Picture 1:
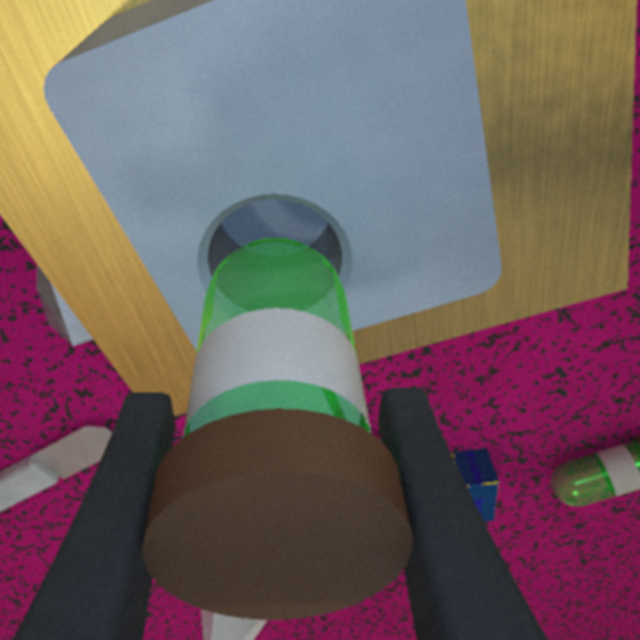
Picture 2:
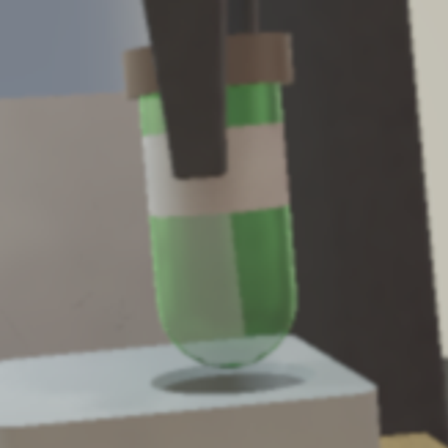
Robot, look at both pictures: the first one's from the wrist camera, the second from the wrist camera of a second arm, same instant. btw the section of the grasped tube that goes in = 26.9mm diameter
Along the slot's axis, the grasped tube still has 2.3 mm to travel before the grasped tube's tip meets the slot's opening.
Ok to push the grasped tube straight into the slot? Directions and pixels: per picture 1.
Yes. It's lined up and straight, so slide it straight in.
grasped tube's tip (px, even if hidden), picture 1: x=275, y=272
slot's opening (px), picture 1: x=275, y=266
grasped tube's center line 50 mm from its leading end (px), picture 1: x=278, y=466
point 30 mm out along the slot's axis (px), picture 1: x=276, y=360
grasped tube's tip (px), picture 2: x=231, y=366
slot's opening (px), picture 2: x=232, y=377
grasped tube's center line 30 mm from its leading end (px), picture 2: x=219, y=216
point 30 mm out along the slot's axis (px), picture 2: x=219, y=227
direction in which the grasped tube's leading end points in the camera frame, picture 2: [0.09, 0.99, 0.07]
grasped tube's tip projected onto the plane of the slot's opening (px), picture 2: x=232, y=377
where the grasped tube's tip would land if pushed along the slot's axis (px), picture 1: x=275, y=266
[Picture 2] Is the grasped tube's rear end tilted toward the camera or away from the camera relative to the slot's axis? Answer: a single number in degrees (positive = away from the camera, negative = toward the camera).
0
